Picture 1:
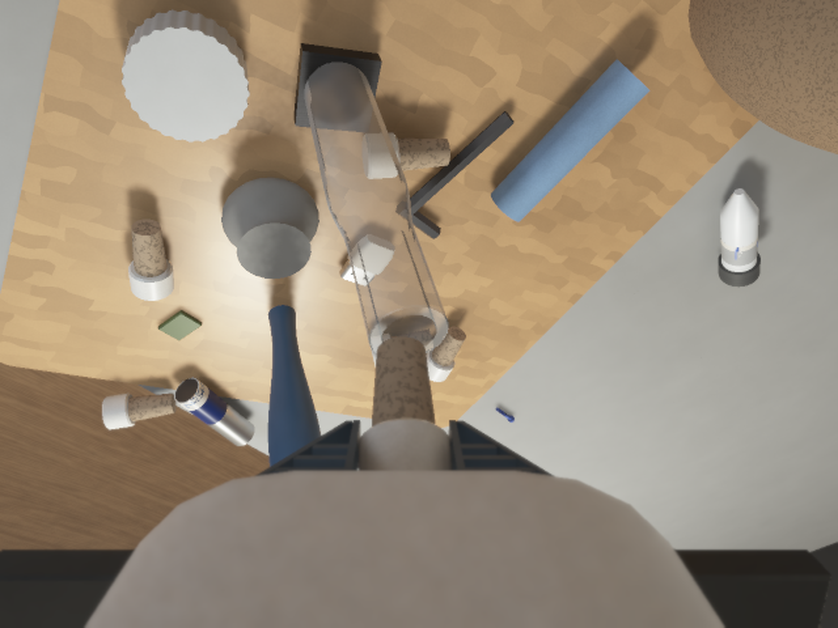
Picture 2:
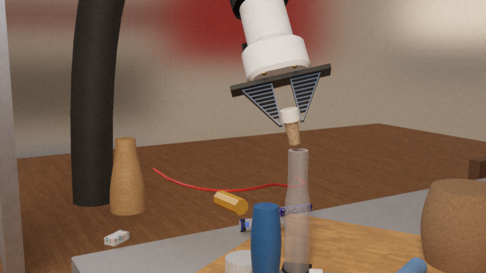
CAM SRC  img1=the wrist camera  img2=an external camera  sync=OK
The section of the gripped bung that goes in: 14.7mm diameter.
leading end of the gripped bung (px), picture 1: [401, 352]
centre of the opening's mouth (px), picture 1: [409, 334]
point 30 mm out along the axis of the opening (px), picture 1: [438, 430]
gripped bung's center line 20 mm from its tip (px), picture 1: [403, 420]
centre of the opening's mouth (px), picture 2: [298, 150]
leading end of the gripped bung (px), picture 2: [294, 143]
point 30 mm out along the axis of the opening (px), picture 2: [298, 122]
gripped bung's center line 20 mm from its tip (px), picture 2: [291, 126]
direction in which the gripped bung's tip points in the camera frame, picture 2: [0.19, 0.96, 0.19]
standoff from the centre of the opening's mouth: 7 mm
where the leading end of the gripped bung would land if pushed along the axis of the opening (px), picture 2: [294, 149]
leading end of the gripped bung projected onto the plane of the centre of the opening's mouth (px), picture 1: [395, 332]
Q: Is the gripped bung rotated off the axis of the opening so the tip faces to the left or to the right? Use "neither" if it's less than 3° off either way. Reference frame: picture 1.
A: right
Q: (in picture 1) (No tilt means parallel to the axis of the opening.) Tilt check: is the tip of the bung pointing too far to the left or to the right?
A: right
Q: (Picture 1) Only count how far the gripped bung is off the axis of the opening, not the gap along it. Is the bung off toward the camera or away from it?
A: toward
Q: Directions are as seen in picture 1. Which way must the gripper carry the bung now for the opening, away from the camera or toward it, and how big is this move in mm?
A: Away from the camera, 2 mm.
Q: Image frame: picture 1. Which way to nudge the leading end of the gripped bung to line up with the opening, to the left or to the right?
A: right
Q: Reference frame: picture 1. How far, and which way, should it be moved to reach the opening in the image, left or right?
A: 3 mm right
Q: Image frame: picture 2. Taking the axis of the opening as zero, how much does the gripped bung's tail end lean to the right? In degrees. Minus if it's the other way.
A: -10.5
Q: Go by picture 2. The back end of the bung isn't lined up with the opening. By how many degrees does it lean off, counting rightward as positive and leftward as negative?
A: -10.5°
